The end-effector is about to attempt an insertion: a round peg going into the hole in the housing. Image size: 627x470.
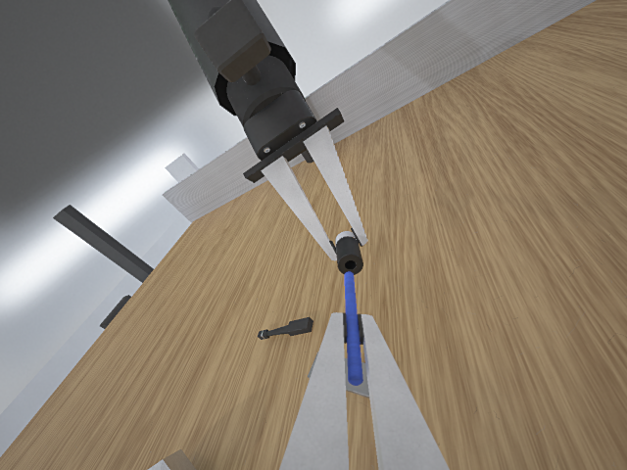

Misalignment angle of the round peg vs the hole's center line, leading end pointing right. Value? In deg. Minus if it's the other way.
+2.8
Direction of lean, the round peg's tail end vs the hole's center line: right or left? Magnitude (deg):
2.8° left
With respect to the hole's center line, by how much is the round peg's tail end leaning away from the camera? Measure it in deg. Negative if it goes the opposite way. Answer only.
-0.6
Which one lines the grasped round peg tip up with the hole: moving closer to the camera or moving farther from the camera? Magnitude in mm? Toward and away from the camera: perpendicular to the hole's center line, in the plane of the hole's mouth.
9 mm farther
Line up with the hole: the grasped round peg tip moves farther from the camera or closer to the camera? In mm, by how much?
9 mm farther
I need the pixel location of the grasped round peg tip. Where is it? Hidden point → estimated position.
(348, 275)
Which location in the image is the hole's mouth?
(350, 265)
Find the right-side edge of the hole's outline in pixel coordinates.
(356, 264)
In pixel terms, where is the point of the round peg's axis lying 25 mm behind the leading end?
(350, 304)
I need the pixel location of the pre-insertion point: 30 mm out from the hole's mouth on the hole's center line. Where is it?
(355, 294)
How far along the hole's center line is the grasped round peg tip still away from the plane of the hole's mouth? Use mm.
24 mm
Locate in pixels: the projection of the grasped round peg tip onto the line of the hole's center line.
(354, 287)
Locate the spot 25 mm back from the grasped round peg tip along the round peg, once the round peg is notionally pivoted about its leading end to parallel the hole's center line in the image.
(353, 304)
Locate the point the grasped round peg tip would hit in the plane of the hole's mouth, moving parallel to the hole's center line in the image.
(345, 253)
